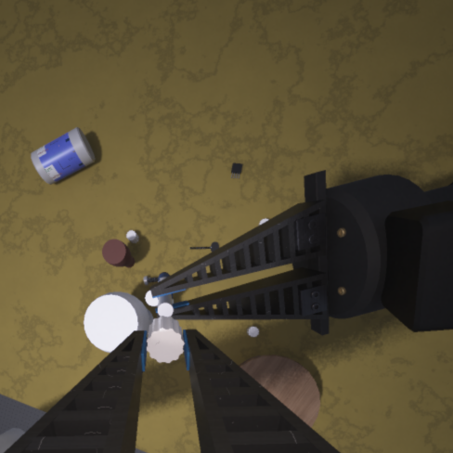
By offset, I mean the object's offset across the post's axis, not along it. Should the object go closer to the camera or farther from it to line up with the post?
Closer
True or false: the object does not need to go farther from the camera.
True
